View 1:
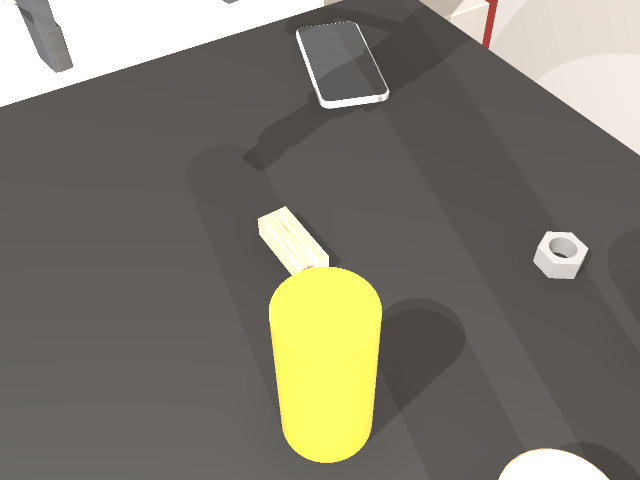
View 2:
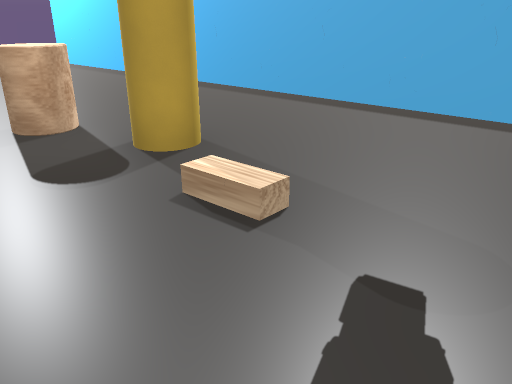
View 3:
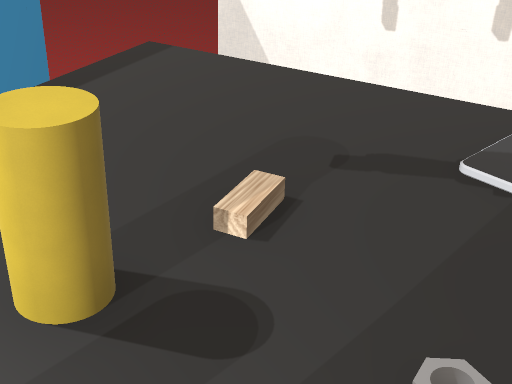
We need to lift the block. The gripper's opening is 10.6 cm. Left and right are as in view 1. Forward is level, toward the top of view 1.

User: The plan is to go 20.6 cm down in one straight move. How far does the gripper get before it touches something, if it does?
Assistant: About 18.0 cm
